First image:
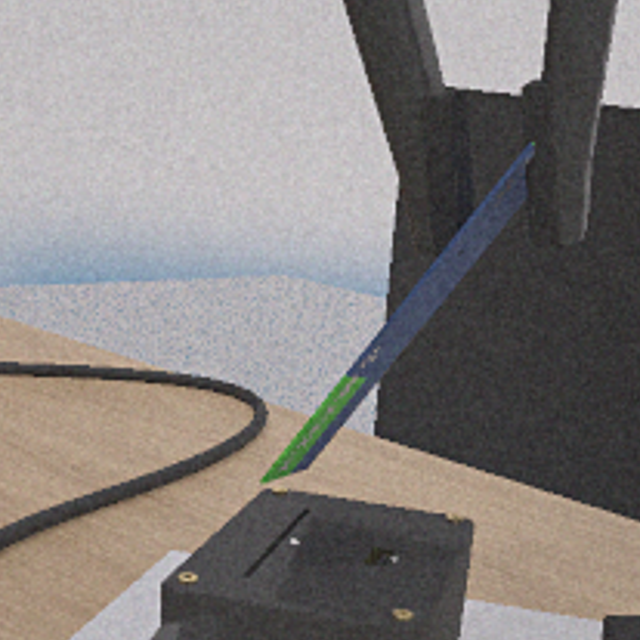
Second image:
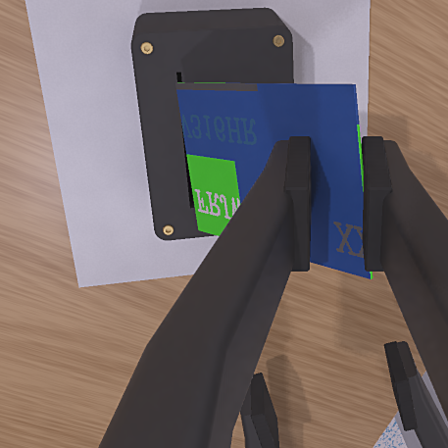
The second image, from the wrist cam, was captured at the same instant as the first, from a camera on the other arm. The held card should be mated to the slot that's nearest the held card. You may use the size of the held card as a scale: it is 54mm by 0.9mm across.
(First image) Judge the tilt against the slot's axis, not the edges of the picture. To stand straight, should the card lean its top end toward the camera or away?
toward

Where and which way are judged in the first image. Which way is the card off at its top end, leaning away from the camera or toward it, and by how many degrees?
Away from the camera, 4°

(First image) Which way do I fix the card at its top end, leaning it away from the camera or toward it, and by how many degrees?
Toward the camera, 4°

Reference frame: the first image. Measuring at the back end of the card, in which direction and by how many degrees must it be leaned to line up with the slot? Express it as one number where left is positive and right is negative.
+34°
